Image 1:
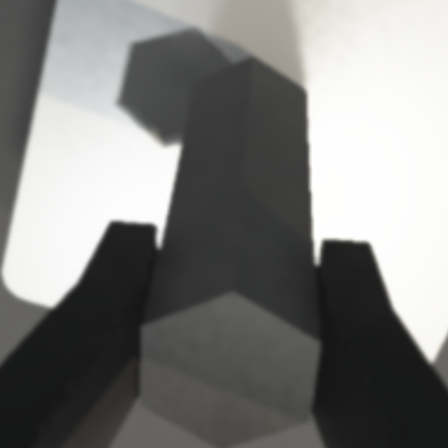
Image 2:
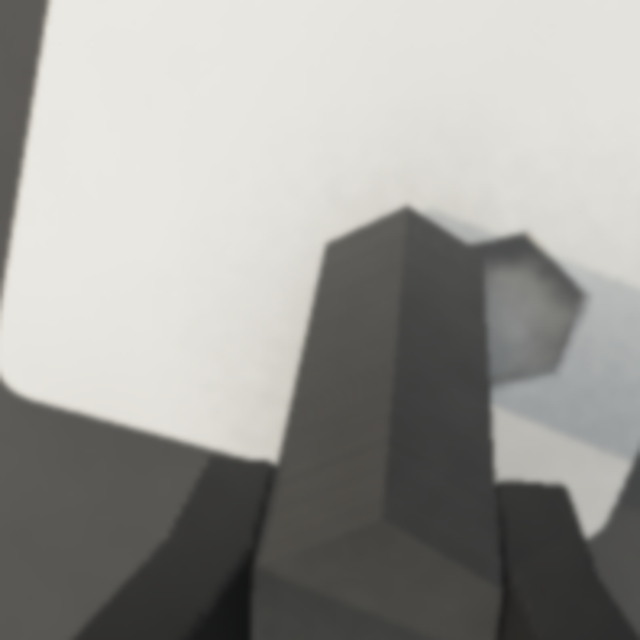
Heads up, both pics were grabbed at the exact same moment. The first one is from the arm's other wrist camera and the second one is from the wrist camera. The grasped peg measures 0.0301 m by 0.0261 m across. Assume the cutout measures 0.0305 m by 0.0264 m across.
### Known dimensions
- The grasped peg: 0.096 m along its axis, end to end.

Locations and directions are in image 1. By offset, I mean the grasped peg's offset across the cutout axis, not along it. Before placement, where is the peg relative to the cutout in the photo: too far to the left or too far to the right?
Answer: It's too far to the right.
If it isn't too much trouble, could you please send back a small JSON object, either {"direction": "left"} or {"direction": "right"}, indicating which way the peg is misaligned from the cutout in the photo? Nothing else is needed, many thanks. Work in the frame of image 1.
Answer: {"direction": "right"}
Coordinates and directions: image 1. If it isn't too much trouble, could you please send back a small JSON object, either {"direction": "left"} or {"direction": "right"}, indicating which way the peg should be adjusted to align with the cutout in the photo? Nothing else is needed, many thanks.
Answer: {"direction": "left"}
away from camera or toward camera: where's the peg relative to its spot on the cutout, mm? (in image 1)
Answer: away from camera, 3.1 mm
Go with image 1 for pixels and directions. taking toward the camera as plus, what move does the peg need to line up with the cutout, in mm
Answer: +3.1 mm
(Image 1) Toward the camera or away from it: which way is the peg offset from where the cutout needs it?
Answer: Away
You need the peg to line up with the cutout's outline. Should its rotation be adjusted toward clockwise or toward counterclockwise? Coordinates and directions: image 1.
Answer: It should be adjusted toward clockwise.
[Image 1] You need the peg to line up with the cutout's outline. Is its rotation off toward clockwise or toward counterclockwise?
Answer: It's off toward counterclockwise.
